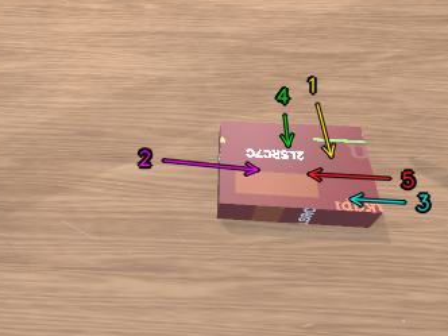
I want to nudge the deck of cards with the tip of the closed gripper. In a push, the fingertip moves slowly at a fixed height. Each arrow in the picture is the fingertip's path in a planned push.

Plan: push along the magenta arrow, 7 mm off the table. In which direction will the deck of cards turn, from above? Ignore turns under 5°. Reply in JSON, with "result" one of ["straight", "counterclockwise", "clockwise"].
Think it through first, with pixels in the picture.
The push goes from (163, 160) to (257, 170).
In the picture, it goes mostly right.
The center of mass is at (290, 171).
The push's line passes through the center of mass.
Pushing right, through the center of mass, slides it with almost no turn.
Answer: {"result": "straight"}
